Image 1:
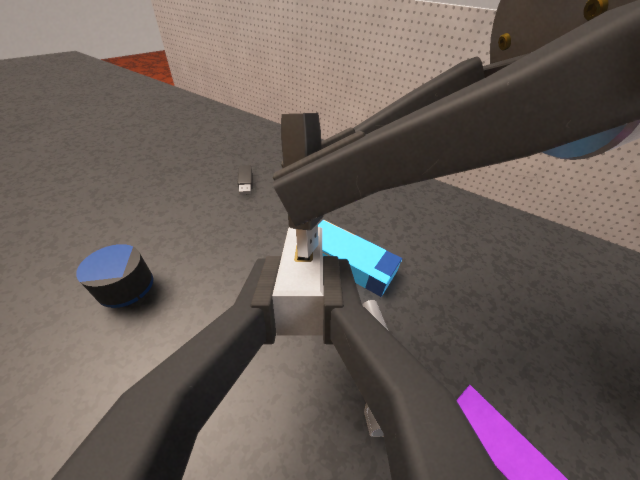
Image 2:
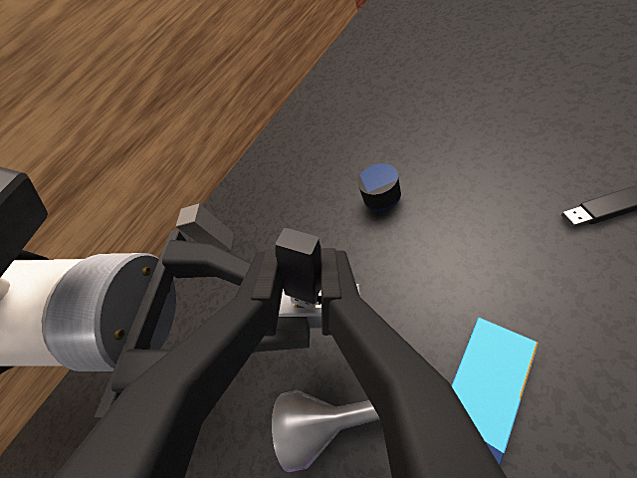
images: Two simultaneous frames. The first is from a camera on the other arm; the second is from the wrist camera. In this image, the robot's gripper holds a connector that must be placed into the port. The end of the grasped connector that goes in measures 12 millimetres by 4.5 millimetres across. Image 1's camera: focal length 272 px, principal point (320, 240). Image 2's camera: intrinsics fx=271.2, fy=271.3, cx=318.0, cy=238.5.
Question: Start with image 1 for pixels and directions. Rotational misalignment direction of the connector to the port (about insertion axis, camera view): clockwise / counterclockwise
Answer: clockwise
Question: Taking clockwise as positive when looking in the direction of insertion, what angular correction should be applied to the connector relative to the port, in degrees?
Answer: -19°
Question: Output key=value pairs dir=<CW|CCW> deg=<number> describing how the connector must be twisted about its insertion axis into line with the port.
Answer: dir=CCW deg=19
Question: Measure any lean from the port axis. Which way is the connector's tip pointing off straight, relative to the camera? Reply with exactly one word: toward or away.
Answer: toward
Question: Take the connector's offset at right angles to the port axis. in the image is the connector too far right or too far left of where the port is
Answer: too far right
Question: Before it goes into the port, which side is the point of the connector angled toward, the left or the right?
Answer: It's angled toward the right.
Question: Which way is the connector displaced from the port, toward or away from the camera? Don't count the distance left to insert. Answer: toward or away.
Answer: toward
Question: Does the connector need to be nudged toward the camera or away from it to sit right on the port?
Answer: Away from it
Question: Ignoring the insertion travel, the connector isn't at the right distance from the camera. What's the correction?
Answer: Move it farther from the camera.
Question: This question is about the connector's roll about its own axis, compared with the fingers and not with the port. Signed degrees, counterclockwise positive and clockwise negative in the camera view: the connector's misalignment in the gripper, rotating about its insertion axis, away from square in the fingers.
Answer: -20°
